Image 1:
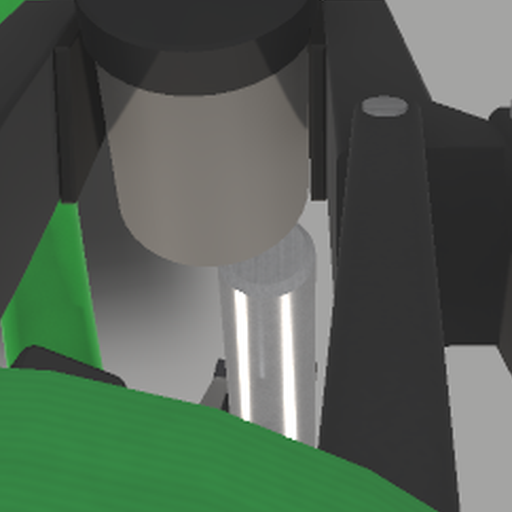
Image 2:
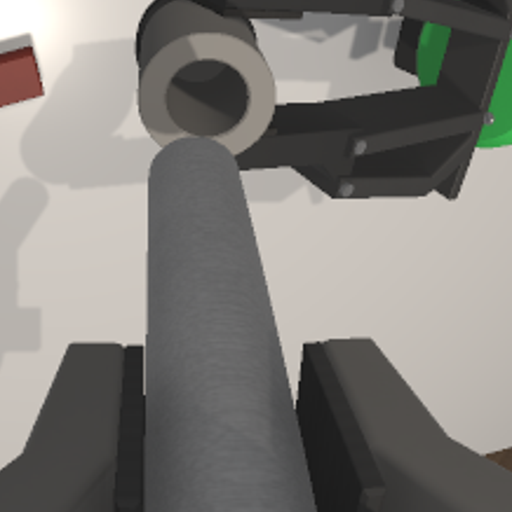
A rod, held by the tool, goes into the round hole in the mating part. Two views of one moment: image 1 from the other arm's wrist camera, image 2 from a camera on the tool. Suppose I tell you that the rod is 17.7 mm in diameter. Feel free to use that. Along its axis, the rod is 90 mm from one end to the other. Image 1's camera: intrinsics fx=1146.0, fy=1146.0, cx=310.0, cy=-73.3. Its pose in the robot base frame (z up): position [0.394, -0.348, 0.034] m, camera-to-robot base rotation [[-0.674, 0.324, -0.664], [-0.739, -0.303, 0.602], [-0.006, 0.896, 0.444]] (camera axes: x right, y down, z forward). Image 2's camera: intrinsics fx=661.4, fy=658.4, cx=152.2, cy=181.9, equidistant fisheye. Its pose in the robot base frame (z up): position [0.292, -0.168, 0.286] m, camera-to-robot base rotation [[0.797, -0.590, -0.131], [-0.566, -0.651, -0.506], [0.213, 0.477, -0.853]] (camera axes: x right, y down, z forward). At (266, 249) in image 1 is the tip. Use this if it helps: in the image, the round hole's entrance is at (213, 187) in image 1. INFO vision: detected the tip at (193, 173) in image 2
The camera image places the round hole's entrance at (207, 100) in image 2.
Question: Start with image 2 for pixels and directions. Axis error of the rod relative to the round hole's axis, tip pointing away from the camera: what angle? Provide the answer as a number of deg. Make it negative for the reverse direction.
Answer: 0
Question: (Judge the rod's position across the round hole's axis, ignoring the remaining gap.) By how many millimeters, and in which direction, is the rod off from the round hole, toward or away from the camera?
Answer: 7 mm away from the camera
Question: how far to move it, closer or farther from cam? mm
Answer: closer, 7 mm
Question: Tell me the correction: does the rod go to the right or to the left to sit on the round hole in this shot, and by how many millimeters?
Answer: To the right, 5 millimeters
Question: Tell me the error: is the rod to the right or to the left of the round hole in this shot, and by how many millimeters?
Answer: To the left, 5 millimeters
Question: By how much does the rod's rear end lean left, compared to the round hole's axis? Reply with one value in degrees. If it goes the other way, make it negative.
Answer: 0
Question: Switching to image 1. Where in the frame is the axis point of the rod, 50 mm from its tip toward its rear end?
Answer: (271, 396)
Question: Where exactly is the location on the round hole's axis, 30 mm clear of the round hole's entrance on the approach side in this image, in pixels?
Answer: (222, 293)
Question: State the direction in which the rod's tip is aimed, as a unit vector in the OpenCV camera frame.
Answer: [0.00, -0.78, -0.63]
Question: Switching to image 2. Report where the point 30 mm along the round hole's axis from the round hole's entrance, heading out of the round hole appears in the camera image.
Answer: (219, 159)
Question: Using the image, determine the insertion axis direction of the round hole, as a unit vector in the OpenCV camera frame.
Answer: [0.00, -0.47, 0.88]
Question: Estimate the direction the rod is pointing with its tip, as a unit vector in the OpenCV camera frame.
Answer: [0.00, -0.47, 0.88]
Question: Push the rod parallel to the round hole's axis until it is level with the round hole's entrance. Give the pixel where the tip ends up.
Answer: (188, 130)
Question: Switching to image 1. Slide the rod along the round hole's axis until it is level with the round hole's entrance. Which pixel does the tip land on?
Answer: (263, 172)
